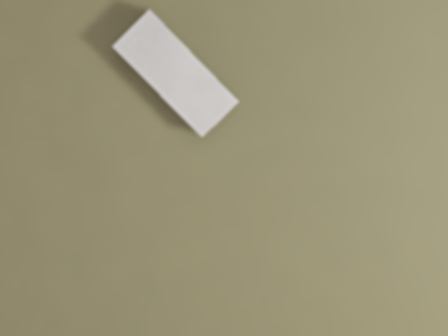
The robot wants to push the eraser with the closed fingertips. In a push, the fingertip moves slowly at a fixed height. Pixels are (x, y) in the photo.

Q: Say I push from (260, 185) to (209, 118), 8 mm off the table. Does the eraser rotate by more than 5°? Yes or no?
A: No
